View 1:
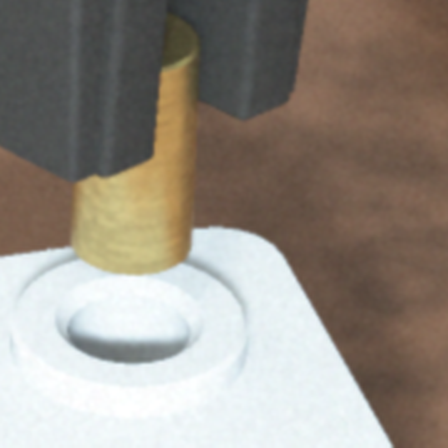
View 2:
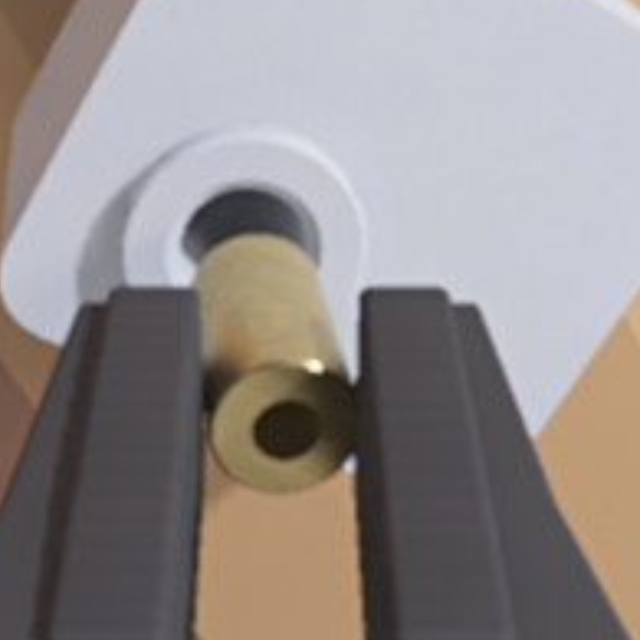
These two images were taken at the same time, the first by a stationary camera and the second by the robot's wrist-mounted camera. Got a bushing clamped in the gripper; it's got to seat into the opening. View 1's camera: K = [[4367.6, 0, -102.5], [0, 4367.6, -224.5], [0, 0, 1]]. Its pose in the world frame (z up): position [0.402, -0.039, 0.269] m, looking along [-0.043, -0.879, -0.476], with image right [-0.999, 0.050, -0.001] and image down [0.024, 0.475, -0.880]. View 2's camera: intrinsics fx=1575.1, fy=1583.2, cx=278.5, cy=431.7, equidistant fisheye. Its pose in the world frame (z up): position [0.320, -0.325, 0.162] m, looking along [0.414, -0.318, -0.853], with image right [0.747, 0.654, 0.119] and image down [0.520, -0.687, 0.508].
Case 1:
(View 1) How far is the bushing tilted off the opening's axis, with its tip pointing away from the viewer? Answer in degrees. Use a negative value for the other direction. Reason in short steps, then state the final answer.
If it were straight, the bushing would be seen about 56° from end-on
It's seen about 56° from end-on
Its back end leans 56 - 56 = 0°
Answer: 0
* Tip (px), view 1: (131, 241)
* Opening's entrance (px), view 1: (129, 319)
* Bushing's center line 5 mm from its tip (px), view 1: (133, 194)
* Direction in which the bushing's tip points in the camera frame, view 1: [0.00, 0.88, 0.47]
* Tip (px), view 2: (255, 296)
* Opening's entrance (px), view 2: (244, 253)
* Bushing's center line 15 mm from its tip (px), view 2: (276, 387)
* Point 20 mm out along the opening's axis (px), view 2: (271, 364)
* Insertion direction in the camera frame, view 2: [-0.12, -0.51, 0.85]
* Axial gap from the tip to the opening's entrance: 8.5 mm
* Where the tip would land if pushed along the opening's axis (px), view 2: (244, 253)
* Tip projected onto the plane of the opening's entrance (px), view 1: (129, 319)
